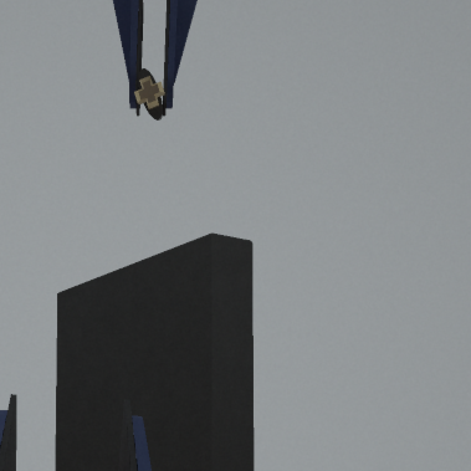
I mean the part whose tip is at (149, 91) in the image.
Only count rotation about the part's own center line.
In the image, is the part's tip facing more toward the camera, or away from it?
Toward
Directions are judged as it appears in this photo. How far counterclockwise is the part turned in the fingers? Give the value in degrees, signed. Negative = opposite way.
21
